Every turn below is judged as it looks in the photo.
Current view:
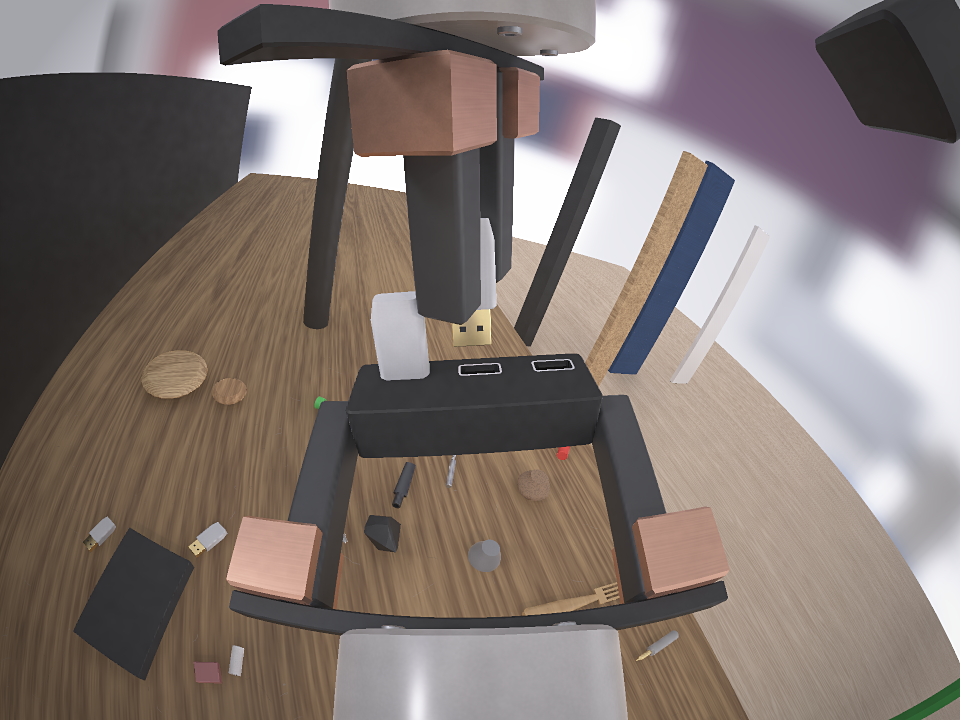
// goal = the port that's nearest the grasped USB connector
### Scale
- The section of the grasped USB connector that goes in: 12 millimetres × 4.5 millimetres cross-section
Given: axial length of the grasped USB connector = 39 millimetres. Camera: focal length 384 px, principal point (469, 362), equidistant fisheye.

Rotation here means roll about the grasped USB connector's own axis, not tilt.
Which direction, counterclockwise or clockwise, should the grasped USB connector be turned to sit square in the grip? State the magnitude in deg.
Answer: Clockwise, 27°
